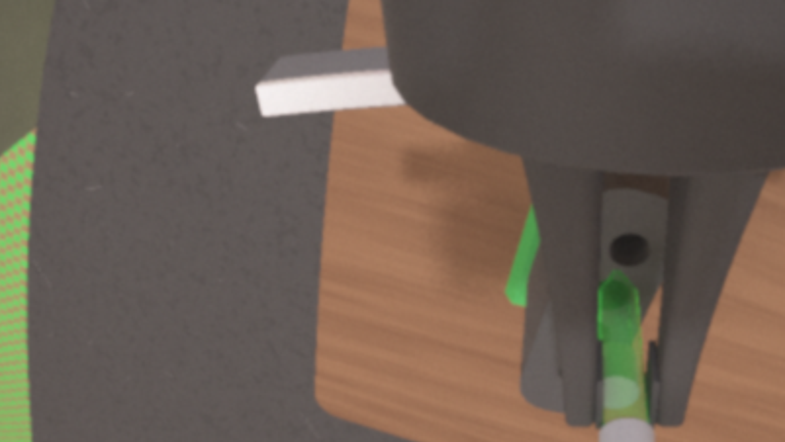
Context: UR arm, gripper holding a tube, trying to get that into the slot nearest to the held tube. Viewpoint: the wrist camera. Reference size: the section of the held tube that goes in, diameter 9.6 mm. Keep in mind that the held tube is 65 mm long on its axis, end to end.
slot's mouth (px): (629, 250)
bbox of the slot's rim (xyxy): [608, 233, 650, 266]
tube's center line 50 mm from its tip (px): (625, 424)
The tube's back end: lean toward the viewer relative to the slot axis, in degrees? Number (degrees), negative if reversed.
0
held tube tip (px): (616, 273)
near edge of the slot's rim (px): (628, 233)
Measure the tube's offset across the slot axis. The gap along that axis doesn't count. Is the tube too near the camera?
No
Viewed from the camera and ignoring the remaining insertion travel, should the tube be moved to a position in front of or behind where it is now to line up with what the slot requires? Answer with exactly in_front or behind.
in_front
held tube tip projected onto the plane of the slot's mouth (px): (615, 257)
